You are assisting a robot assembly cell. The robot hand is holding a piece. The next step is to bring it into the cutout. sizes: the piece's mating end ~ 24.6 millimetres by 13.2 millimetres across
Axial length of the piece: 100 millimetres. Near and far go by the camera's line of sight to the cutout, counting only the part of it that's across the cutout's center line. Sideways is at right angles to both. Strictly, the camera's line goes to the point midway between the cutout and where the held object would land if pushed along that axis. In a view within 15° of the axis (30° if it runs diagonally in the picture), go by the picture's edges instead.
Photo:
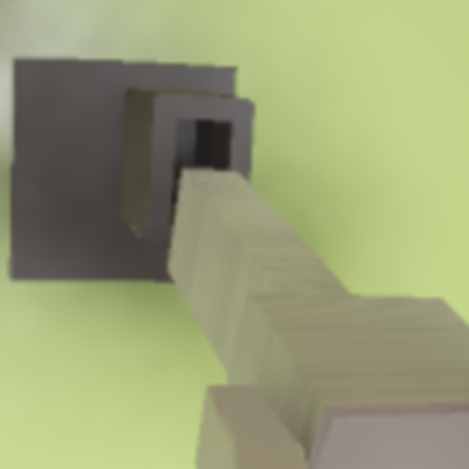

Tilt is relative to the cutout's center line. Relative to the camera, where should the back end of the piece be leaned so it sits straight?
Toward the camera

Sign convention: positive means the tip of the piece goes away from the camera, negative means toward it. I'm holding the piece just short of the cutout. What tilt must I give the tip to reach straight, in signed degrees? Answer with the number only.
6

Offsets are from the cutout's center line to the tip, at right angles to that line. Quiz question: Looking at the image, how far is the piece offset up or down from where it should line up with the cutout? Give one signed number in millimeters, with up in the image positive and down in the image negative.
-9.2 mm

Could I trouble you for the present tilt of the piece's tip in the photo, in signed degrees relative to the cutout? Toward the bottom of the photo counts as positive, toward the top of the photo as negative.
-9°

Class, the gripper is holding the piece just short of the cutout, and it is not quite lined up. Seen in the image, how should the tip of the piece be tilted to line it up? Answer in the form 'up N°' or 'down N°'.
down 9°

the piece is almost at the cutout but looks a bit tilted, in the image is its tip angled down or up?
its tip is angled up.
